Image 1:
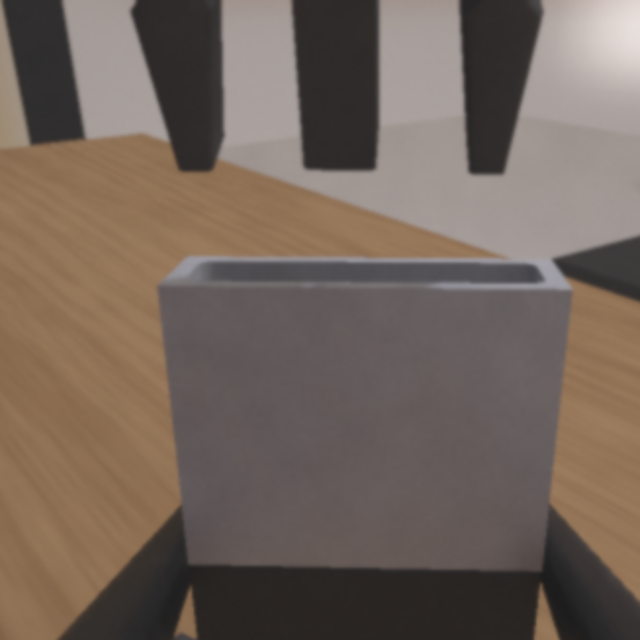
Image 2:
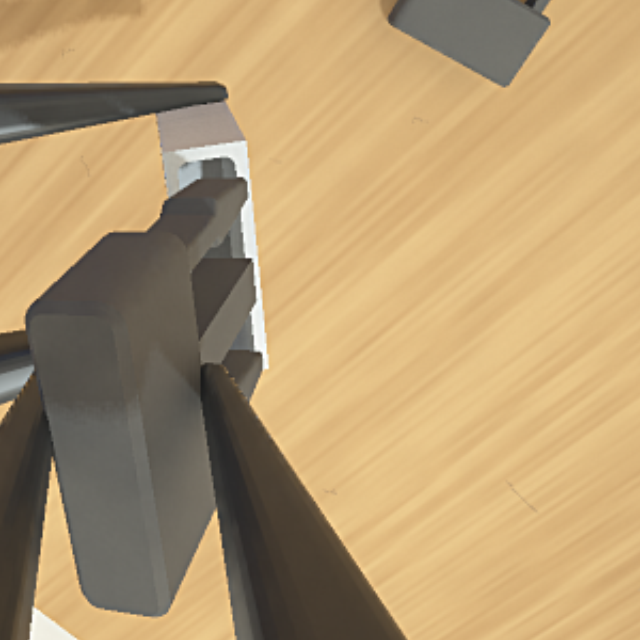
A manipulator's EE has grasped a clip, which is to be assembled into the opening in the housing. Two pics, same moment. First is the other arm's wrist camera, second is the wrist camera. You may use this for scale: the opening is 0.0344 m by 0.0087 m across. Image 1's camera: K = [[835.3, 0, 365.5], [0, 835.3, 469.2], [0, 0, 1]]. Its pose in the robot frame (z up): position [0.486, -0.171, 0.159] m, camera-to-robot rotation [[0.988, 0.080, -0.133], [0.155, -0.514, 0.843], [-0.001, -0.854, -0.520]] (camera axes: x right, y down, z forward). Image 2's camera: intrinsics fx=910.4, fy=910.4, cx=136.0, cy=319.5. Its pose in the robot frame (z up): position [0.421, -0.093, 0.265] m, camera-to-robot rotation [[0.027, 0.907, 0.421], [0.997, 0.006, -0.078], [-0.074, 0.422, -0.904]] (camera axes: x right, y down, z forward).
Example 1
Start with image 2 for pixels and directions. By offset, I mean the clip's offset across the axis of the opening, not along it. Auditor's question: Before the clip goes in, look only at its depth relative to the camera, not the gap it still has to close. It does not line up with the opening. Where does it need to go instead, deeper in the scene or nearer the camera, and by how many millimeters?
Deeper in the scene, 2 mm
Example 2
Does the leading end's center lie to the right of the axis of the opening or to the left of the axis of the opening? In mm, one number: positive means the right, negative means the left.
1
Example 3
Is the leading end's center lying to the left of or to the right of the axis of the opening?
Right
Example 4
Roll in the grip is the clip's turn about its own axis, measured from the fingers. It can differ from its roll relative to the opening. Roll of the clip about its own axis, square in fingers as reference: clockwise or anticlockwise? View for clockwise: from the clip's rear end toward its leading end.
Anticlockwise
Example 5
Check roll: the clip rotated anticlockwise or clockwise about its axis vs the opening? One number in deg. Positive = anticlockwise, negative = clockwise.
-1
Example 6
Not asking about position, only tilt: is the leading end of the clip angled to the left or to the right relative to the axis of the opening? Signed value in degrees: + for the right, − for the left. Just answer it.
21
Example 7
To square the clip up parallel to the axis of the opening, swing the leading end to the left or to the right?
Left
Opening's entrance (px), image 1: (365, 271)
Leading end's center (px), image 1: (342, 153)
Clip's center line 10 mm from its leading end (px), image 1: (338, 41)
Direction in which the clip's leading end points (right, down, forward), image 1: [0.01, 0.67, 0.74]
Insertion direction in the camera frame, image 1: [0.00, 0.90, 0.45]
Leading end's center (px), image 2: (230, 278)
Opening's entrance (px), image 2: (218, 266)
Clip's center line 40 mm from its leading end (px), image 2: (131, 425)
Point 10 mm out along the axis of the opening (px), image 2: (224, 291)
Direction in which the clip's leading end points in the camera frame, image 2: [0.35, -0.43, 0.83]
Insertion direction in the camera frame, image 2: [-0.01, -0.41, 0.91]
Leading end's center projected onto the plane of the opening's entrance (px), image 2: (222, 252)
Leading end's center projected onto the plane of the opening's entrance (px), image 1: (343, 269)
